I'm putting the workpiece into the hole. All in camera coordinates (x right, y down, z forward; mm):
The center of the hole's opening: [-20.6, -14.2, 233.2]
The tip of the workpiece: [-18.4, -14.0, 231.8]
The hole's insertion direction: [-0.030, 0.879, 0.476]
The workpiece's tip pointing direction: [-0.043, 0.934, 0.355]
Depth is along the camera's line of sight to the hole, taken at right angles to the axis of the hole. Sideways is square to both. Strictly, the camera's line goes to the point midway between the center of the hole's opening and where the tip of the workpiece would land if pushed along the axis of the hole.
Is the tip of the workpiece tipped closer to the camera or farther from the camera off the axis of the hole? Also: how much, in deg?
8° closer
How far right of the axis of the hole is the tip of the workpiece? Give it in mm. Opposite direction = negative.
2.1
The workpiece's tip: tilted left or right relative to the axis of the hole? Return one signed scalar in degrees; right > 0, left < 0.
-1
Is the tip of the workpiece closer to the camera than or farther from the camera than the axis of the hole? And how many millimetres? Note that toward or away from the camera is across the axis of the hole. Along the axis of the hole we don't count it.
1.5 mm closer
